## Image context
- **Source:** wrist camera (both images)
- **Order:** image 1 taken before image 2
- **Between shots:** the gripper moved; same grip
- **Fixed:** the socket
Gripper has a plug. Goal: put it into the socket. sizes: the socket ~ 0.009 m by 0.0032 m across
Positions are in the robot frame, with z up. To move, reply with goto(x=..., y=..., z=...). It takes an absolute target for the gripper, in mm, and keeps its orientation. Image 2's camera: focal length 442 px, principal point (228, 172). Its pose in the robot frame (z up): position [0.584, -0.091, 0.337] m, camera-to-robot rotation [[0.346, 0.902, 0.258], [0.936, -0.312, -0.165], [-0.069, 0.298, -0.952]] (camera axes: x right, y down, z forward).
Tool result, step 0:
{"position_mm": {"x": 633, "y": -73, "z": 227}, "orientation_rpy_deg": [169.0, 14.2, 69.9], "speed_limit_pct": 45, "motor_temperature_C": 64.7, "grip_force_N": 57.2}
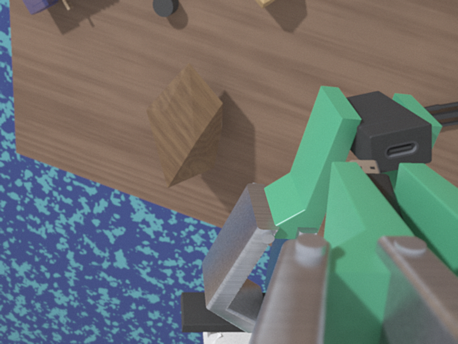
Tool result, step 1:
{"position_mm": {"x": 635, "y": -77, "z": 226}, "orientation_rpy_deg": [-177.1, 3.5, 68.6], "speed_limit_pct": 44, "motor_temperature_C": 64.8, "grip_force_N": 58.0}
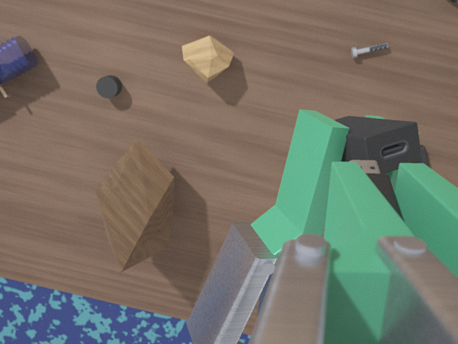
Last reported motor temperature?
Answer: 64.8 C

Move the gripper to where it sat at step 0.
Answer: goto(x=633, y=-73, z=227)
